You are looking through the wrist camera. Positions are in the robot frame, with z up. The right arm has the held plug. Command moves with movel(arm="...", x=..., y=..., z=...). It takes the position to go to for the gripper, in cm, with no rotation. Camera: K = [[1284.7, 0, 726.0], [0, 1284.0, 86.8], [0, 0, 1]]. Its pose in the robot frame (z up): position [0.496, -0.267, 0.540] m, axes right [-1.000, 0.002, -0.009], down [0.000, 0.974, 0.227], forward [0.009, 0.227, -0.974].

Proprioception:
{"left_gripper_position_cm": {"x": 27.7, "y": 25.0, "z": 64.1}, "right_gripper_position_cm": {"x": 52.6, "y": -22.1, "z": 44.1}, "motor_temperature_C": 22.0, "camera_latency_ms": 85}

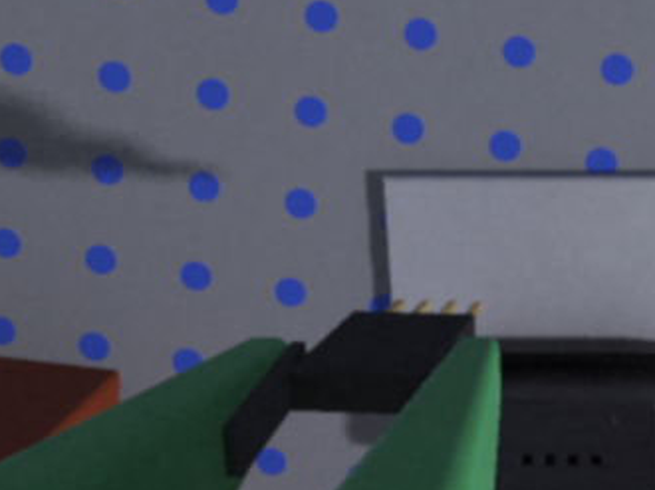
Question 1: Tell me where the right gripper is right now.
{"x": 52.6, "y": -22.1, "z": 44.1}
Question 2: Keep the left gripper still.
movel(arm="left", x=27.7, y=25.0, z=64.1)
